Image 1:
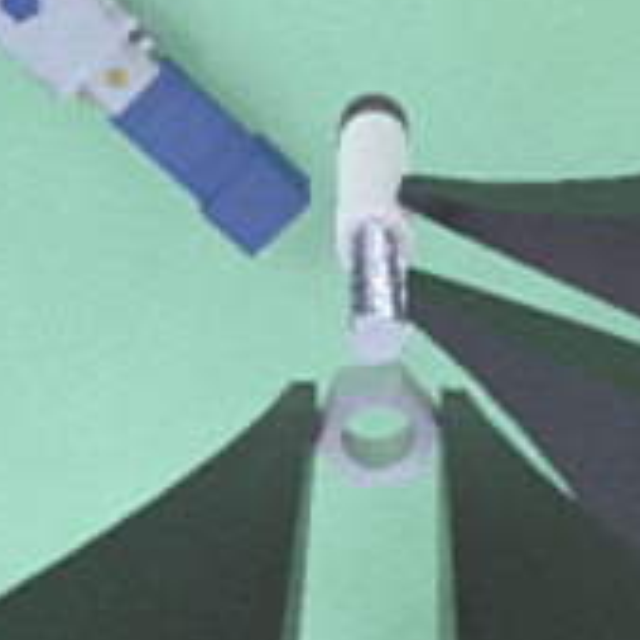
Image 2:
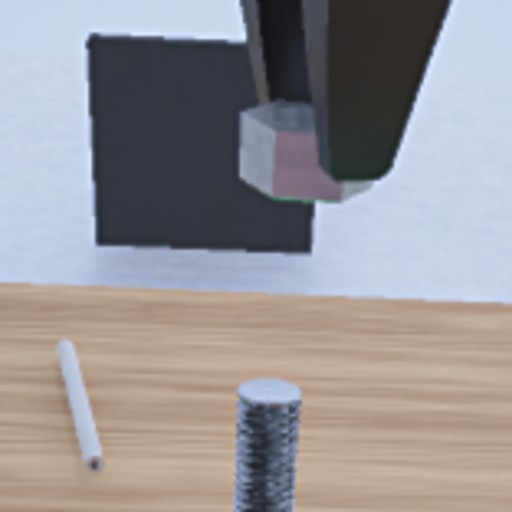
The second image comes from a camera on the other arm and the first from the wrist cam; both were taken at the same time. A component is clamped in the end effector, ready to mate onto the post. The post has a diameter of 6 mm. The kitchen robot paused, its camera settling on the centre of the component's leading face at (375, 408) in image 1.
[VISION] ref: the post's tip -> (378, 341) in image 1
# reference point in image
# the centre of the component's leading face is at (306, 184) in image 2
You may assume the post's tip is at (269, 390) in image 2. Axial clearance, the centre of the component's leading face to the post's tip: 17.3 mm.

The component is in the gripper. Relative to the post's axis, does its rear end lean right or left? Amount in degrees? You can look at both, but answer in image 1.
2° right
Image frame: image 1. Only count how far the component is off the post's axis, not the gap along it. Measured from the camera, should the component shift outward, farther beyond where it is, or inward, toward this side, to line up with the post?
Outward
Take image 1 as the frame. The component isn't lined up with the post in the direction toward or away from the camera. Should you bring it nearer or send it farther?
Farther
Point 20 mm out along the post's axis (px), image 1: (380, 448)
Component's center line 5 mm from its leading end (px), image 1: (378, 438)
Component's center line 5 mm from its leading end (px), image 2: (311, 119)
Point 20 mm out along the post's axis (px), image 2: (281, 151)
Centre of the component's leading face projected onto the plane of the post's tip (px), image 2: (293, 385)
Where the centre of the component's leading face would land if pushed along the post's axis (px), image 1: (374, 319)
